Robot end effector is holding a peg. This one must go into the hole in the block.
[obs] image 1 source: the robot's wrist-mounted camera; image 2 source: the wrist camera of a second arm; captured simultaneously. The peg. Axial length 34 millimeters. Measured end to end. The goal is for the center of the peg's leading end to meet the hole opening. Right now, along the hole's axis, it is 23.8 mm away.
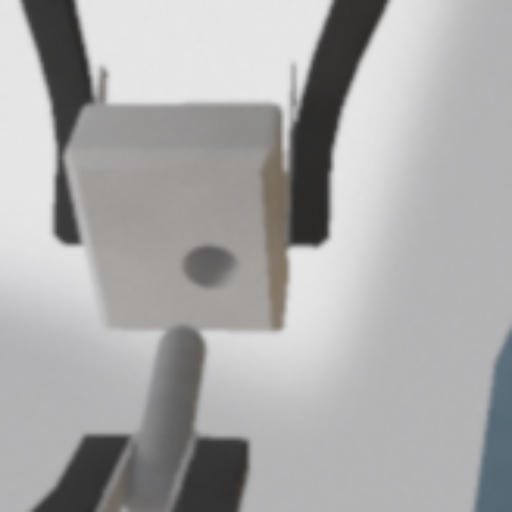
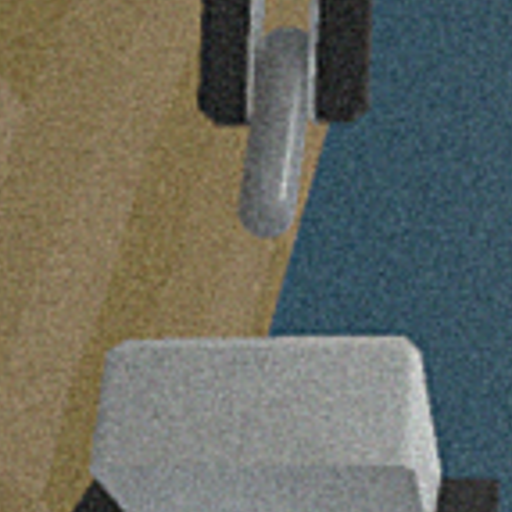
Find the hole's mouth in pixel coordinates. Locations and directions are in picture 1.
(211, 267)
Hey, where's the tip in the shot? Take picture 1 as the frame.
(185, 332)
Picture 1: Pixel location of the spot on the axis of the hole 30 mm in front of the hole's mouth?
(188, 392)
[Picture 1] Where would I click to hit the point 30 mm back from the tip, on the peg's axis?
(157, 484)
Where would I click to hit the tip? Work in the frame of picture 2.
(263, 233)
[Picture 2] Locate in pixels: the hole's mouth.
(252, 417)
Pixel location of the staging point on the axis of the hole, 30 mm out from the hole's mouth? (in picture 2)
(273, 224)
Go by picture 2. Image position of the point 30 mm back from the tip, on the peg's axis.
(287, 65)
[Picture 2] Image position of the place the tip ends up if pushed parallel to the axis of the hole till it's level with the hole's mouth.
(245, 393)
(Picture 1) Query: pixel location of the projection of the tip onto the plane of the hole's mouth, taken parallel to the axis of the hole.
(204, 236)
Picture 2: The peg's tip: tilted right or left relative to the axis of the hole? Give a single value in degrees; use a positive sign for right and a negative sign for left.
0
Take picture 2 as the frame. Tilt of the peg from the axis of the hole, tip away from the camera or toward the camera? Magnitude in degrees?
Toward, 1 deg
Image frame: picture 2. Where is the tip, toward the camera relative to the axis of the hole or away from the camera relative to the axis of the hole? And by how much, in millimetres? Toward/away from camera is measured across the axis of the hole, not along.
Toward, 7 mm
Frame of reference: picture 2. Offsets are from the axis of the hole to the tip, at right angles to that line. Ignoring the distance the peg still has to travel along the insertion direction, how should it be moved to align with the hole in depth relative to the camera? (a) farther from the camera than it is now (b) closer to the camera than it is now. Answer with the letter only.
a
